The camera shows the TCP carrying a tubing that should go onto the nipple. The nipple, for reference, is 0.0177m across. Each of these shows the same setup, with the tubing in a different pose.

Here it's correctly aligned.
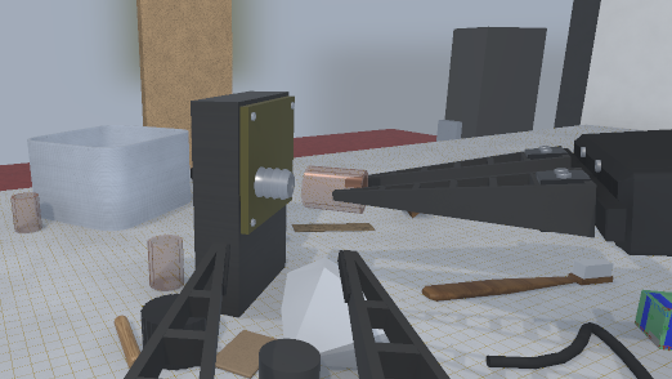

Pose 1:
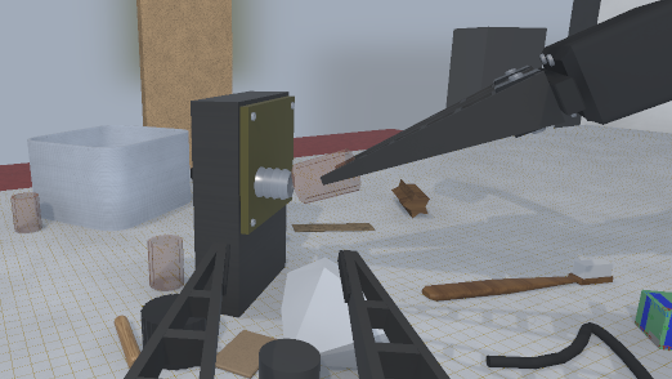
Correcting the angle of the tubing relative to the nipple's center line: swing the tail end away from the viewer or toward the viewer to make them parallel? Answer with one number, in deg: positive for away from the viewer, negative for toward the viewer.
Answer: 6

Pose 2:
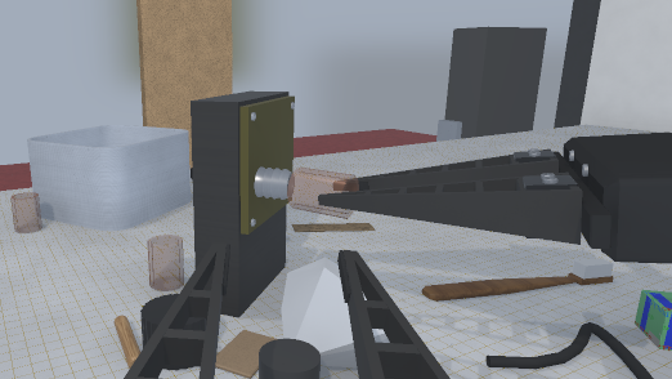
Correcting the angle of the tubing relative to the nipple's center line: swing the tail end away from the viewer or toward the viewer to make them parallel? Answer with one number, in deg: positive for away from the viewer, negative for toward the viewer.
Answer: 10

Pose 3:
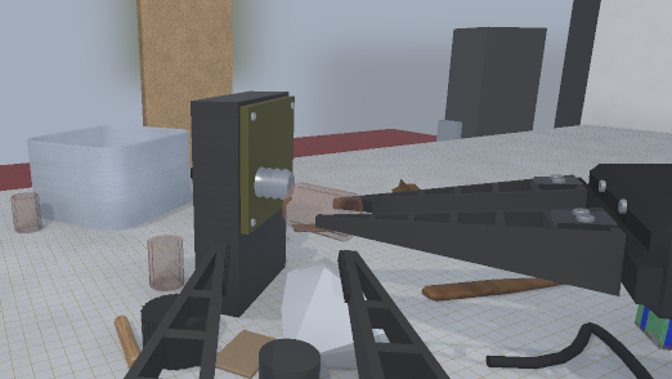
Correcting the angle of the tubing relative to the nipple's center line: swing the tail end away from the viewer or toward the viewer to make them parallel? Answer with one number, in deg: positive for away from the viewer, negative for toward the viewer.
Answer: 20

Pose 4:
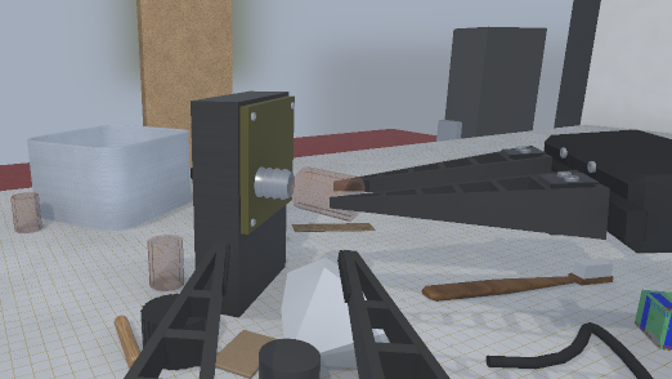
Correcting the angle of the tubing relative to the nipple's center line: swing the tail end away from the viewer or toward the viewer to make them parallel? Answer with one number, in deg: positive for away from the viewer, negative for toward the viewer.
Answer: 18

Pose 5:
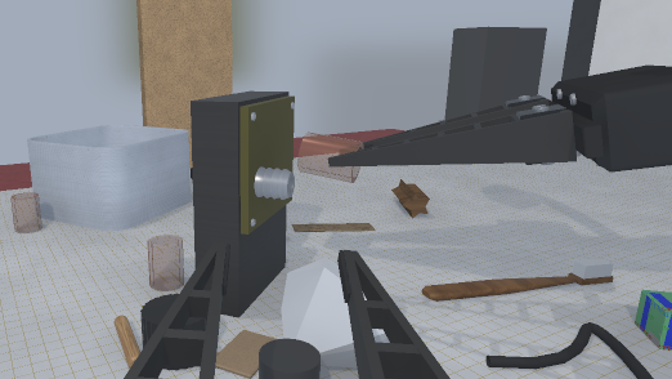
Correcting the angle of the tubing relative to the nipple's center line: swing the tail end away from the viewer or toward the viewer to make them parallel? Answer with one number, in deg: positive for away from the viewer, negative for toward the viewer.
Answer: 0
